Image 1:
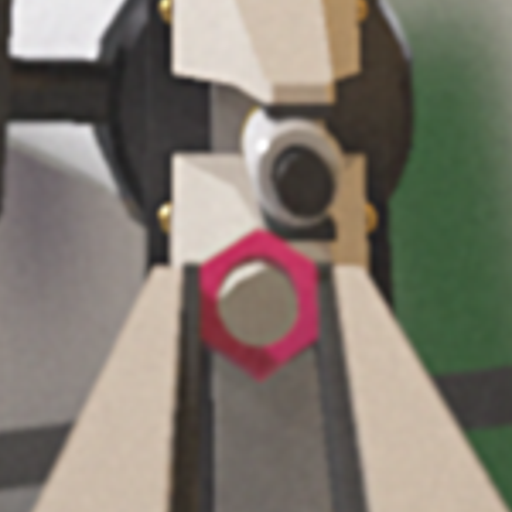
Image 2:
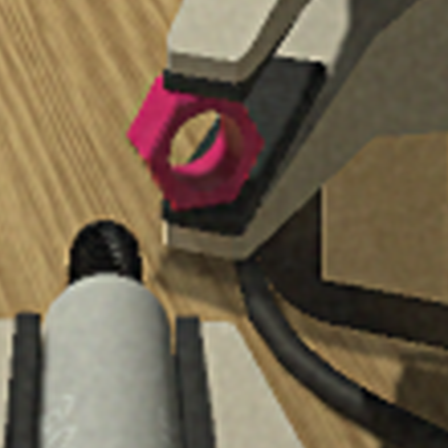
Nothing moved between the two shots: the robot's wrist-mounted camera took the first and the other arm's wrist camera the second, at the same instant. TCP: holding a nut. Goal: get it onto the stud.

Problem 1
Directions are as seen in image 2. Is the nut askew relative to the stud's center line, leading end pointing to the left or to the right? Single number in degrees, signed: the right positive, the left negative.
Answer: 18

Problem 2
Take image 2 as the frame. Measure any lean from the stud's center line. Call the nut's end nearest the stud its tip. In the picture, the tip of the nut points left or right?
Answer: right

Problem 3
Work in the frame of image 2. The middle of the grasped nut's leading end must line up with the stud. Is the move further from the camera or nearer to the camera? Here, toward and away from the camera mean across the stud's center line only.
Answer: further

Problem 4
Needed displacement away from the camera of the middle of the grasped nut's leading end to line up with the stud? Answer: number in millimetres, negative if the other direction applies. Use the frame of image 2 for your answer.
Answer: 4.0

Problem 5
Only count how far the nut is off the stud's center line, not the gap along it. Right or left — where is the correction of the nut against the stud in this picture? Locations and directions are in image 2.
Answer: Left

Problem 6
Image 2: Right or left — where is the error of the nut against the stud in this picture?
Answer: Right

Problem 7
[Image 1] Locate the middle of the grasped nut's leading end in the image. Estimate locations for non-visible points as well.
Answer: (258, 308)

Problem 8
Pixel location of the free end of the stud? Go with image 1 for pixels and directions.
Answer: (305, 186)

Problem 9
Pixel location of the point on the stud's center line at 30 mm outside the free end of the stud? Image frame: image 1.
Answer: (332, 234)

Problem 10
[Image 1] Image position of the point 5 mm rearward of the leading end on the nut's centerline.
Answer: (258, 299)

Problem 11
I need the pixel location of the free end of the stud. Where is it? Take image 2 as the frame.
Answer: (104, 254)

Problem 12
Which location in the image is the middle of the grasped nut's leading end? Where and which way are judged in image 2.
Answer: (206, 152)

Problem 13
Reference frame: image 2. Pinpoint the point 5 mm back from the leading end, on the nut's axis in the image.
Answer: (185, 127)

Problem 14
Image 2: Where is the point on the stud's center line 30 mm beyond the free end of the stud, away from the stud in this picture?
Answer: (101, 98)

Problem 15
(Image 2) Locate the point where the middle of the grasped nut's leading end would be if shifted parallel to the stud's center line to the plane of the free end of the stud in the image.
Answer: (213, 195)

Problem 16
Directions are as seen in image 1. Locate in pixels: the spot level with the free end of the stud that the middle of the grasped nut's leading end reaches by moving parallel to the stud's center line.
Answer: (255, 292)

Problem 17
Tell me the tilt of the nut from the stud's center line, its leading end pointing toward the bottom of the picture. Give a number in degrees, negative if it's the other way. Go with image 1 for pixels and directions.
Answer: 18
